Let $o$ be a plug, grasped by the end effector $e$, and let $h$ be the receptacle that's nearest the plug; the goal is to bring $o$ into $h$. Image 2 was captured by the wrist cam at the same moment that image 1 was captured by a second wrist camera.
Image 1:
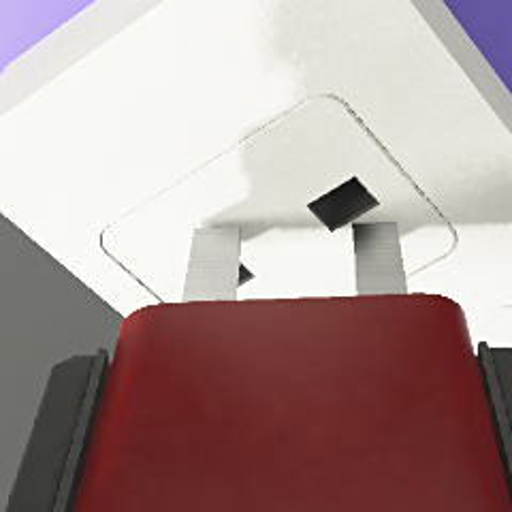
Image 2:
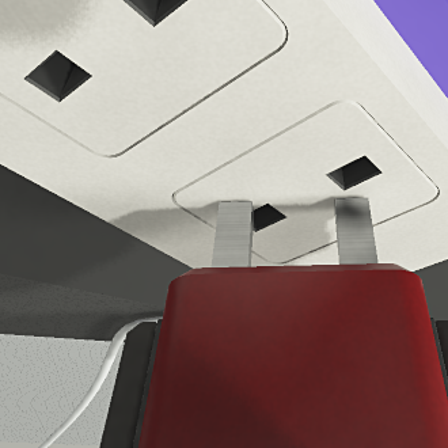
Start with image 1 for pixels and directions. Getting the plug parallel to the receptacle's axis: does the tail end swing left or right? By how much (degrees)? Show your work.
Leading end at (296, 233)
30 mm back along its center line: (294, 433)
If it were straight, that would be at (291, 429)
The difference has a component of 3.6 px right
At about 9.41 px/mm, that's 3.6 / 9.41 = 0.4 mm
Its tail end leans asin(0.4 / 30) = 1° that way, so its leading end points left
Final answer: left, 1°
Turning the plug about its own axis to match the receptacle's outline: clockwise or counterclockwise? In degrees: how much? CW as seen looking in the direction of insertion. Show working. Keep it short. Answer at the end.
Across its leading end, its midline runs from (195, 237) to (396, 230)
Matched to the receptacle, that would run from (218, 279) to (378, 184)
So it's rolled about 36° clockwise
Final answer: counterclockwise, 36°
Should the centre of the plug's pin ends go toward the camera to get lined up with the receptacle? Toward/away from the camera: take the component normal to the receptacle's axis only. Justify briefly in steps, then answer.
Image 1: leading end at (296, 233), receptacle at (280, 241)
Image 2: leading end at (293, 204), receptacle at (305, 197)
Let g be the gap along the axis, d the offset away from image 1's camera, and s the offset to the right in image 1
s ≈ 2.2 mm
In image 1 it looks -1.2 mm out along the axis: 0.67 g + 0.74 d - 0.01 s = -1.2
In image 2 it looks 1.3 mm out along the axis: 0.8 g - 0.6 d - 0.04 s = 1.3
Solving: g = 0.3 mm, d = -1.9 mm
Final answer: no
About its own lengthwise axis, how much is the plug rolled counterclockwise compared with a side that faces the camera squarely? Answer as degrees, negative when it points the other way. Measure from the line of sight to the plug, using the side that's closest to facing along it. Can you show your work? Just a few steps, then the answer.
Across its leading end, its midline runs from (195, 237) to (396, 230)
Square to the camera, that would run from (195, 234) to (395, 232)
So it's rolled about 2° counterclockwise
Final answer: +2
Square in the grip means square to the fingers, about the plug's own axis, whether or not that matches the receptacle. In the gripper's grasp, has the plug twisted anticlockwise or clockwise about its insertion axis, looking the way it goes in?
Anticlockwise
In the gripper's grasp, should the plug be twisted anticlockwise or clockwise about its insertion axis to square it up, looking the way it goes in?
Clockwise
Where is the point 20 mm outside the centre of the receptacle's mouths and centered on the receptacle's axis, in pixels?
(274, 360)
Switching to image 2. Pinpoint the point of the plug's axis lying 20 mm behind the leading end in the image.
(295, 303)
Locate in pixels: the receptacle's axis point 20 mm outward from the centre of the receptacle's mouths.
(310, 296)
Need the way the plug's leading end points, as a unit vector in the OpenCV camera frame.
[0.00, -0.68, 0.73]
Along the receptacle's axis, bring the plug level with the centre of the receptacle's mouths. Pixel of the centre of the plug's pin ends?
(293, 203)
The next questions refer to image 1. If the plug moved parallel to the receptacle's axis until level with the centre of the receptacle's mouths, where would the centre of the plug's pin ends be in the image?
(296, 231)
